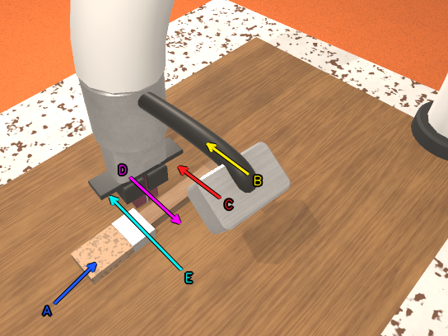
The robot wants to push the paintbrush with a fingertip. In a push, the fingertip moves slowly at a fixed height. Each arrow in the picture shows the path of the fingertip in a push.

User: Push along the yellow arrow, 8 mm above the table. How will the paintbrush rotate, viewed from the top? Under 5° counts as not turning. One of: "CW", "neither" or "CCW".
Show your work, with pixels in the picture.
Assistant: The push goes from (247, 173) to (207, 144).
In the picture, it goes mostly left.
The center of mass is at (153, 215).
The push's line passes above the center of mass.
Pushing left, above the center of mass, turns it counterclockwise.
Answer: CCW
